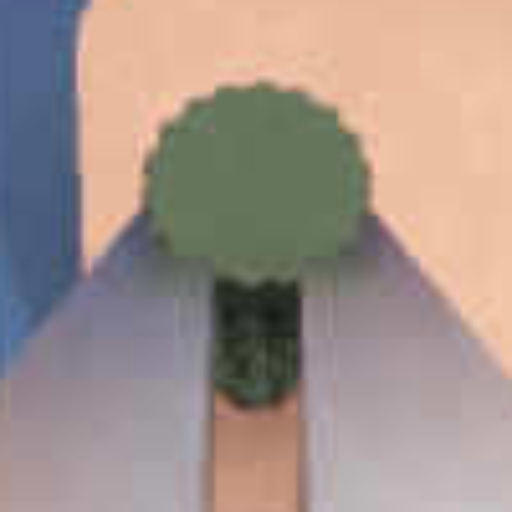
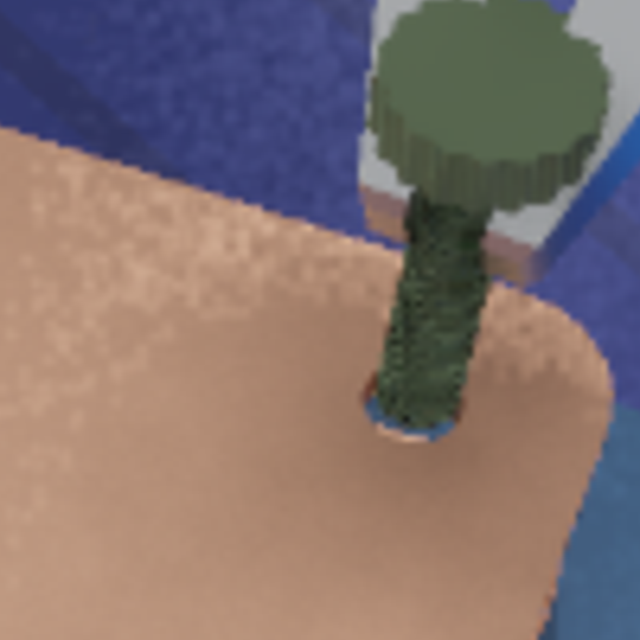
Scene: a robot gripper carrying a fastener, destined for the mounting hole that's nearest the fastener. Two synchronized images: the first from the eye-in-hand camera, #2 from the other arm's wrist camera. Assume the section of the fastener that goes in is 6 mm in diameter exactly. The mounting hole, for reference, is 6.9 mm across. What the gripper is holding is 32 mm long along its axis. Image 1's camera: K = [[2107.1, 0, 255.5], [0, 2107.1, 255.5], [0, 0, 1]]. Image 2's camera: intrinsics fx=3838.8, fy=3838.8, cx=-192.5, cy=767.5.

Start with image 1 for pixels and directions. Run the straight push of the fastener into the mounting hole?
Yes. It's lined up and straight, so push it straight in.
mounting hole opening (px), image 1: [258, 372]
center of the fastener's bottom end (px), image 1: [256, 376]
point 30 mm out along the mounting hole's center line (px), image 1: [255, 194]
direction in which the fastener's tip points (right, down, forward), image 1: [0.00, 0.42, 0.91]
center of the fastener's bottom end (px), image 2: [416, 396]
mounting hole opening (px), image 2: [412, 401]
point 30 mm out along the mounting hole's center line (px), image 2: [486, 106]
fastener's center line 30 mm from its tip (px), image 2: [487, 100]
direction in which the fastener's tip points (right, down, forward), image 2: [-0.01, 0.52, 0.85]
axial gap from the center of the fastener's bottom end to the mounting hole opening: 0 mm
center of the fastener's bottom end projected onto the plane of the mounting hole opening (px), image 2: [416, 397]
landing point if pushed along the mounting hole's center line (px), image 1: [256, 377]
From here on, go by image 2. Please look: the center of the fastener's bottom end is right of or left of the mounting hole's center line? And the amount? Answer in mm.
0 mm
